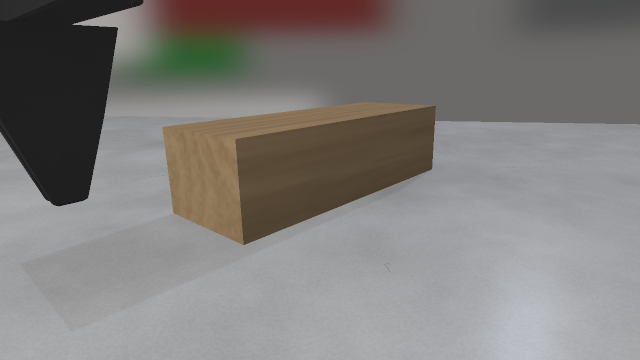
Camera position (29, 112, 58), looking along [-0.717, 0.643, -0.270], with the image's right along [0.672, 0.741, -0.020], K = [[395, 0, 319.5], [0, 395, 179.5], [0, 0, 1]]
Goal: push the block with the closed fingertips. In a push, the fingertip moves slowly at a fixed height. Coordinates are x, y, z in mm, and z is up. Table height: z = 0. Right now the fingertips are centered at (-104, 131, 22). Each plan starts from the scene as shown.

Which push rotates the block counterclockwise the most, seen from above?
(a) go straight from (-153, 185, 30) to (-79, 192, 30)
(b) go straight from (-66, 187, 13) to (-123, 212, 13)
(a)

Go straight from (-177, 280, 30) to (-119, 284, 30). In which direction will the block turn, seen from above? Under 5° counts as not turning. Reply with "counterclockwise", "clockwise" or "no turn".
clockwise

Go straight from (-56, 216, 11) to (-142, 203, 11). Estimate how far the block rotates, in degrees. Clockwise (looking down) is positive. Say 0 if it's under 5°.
44
